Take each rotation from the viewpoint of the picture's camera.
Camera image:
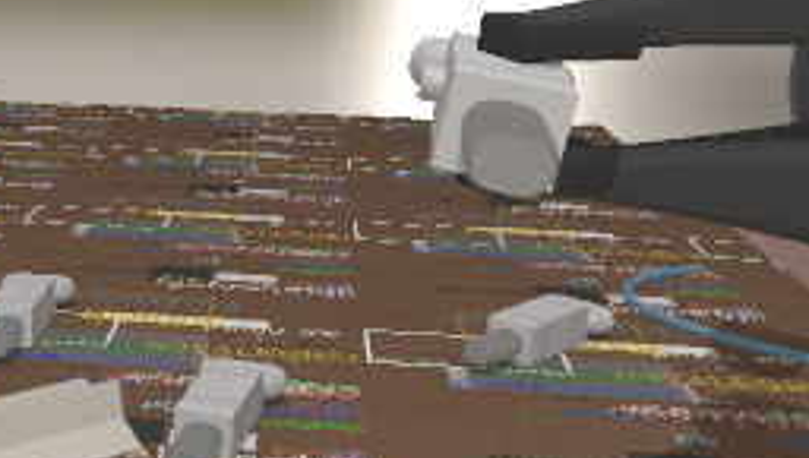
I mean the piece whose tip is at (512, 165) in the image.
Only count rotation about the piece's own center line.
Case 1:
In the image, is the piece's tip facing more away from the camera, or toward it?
toward
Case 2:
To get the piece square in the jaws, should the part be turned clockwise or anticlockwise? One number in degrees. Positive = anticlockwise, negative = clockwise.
5
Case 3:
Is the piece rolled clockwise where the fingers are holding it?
yes
